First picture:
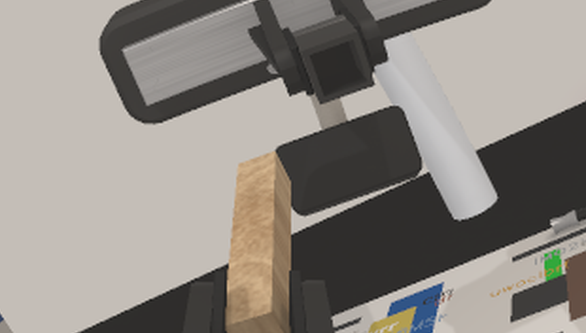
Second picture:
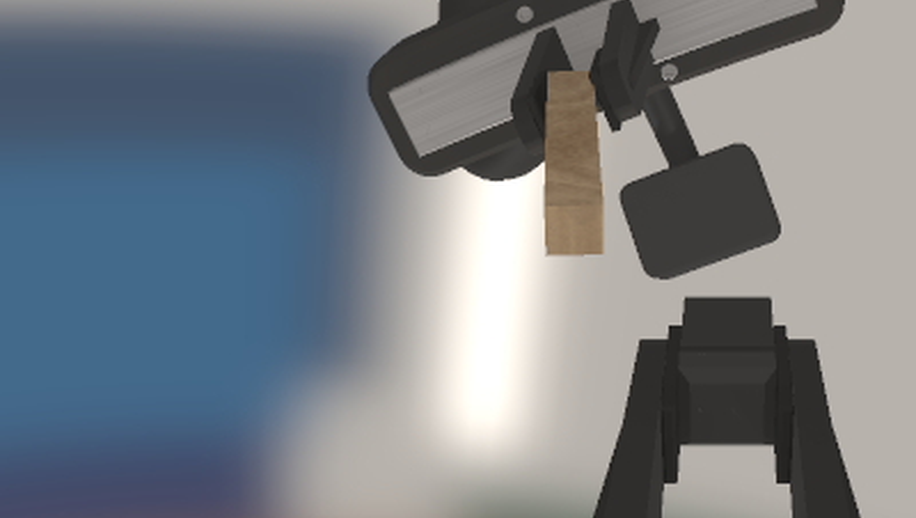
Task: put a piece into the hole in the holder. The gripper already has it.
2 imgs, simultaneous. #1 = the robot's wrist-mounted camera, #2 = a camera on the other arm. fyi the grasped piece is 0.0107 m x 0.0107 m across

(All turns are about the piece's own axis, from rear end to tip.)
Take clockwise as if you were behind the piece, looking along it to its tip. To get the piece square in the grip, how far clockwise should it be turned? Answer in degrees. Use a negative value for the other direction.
+23
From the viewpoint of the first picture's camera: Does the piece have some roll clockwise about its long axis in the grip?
No
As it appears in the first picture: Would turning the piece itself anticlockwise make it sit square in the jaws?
No
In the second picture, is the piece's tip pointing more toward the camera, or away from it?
Toward
